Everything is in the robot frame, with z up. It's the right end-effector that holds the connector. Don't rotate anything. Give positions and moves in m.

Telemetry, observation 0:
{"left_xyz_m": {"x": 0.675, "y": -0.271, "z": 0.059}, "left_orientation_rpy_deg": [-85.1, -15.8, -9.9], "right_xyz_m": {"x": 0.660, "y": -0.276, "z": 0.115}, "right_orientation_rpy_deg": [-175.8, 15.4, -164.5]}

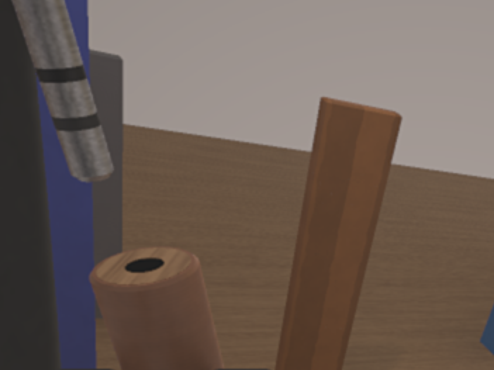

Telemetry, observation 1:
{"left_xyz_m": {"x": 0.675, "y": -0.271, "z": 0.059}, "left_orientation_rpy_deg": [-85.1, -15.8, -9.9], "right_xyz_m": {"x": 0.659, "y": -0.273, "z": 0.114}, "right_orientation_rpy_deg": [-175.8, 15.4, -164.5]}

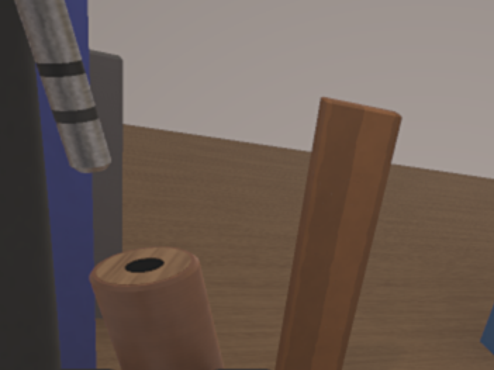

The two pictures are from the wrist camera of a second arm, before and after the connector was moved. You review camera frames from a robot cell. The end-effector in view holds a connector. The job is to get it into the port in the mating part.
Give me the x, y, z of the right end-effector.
{"x": 0.659, "y": -0.273, "z": 0.114}
